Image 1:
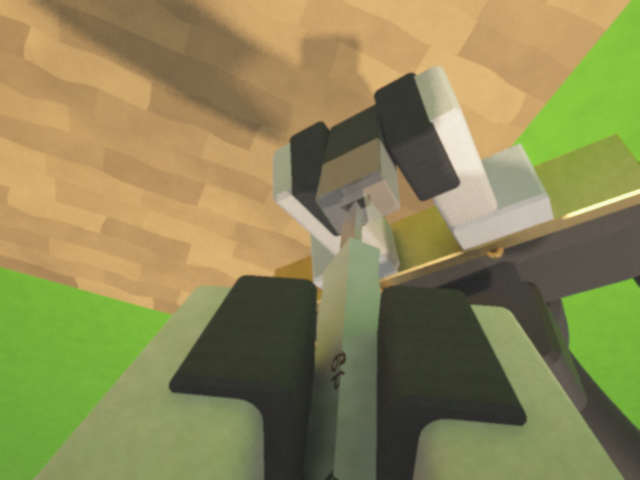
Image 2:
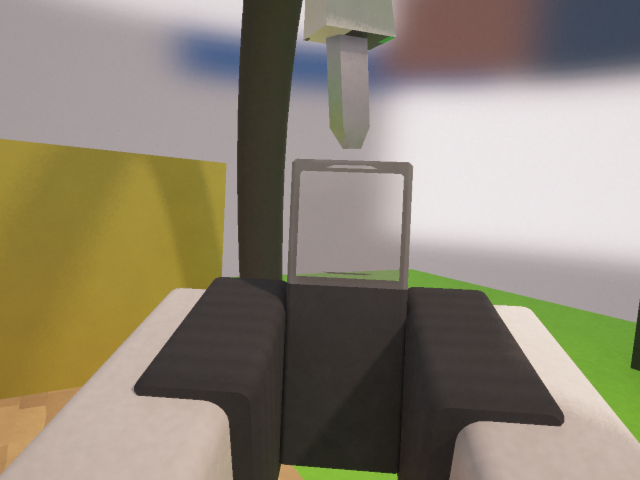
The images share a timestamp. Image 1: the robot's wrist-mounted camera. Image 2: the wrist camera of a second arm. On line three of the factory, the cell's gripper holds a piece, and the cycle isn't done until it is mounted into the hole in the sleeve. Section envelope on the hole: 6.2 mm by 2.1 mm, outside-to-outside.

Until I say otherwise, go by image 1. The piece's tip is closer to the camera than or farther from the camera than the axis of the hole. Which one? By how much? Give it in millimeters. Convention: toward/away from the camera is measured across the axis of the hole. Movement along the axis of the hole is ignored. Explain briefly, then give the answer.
Image 1: leading end at x=354, y=206, hole at x=357, y=205
Image 2: leading end at x=353, y=148, hole at x=352, y=166
Let g be the gap along the axis, d the offset away from image 1's camera, and s the offset to the right in image 1
s ≈ -0.6 mm
In image 1 it looks 0.3 mm out along the axis: 0.54 g + 0.84 d + 0.01 s = 0.3
In image 2 it looks 2.1 mm out along the axis: 0.99 g + 0.14 d + 0.09 s = 2.1
Solving: g = 2.3 mm, d = -1.1 mm
Final answer: 1.1 mm closer
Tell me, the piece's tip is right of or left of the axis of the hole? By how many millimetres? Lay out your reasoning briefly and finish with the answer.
Leading end at x=354, y=206, hole at x=357, y=205
Gap along the axis ≈ 2.4 mm
Pushed straight in, it lands at x=354, y=199
Its miss has a component of 3.5 px left
Scale that way ≈ 5.56 px/mm
Offset = 3.5 / 5.56 = 0.6 mm
Final answer: 0.6 mm left
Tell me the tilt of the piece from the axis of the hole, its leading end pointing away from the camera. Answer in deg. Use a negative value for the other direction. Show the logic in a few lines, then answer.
If it were straight, the piece would be seen about 33° from end-on
It's seen about 42° from end-on
Its back end leans 42 - 33 = 9° farther from the camera, so its leading end points closer to the camera
Final answer: -9
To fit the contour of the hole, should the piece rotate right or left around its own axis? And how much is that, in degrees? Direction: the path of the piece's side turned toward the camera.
34° right
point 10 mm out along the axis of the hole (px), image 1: x=355, y=238
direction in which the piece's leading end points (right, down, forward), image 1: [0.10, -0.73, 0.68]
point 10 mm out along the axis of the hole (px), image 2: x=355, y=81
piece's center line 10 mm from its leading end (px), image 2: x=350, y=62
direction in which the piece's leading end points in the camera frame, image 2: [0.05, 0.99, 0.14]
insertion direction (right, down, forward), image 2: [-0.04, 1.00, 0.01]
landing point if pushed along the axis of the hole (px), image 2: x=352, y=168
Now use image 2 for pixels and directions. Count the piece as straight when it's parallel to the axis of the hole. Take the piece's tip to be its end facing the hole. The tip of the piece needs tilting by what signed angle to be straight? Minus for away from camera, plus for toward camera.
+8°
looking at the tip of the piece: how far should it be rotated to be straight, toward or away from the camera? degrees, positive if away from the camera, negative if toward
-8°
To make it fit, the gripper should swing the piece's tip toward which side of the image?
Left
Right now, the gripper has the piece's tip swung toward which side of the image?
Right
